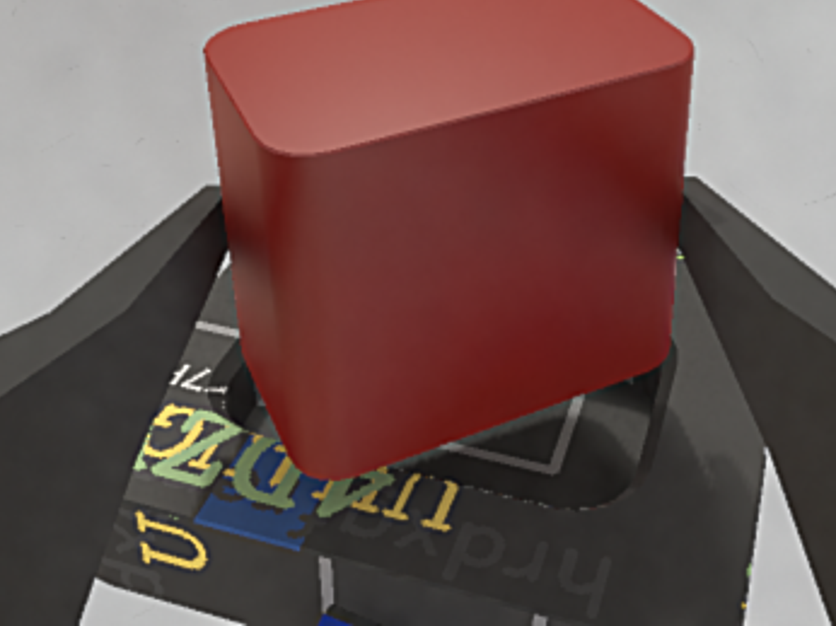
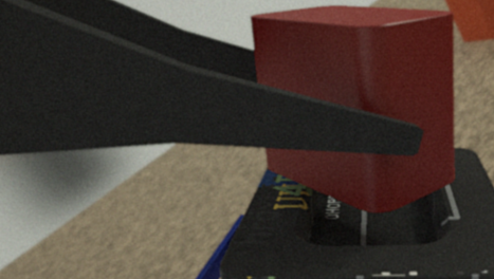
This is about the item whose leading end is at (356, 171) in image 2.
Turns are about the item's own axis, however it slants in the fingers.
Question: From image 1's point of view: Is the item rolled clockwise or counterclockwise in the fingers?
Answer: counterclockwise
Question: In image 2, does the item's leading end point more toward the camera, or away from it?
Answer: away
